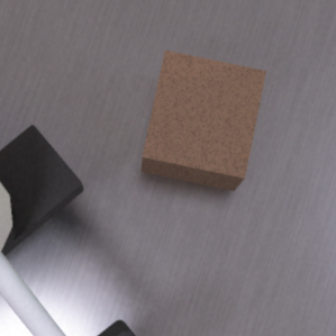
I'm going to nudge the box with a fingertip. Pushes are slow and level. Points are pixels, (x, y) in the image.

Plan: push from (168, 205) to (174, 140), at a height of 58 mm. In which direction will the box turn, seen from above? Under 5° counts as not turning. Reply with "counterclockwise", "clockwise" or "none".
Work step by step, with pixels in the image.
In the image, it goes mostly up.
The center of mass is at (201, 123). Projected to the push's height, it's at (203, 117).
The push's line passes left of the center of mass.
Pushing up, left of the center of mass, turns it clockwise.
Answer: clockwise
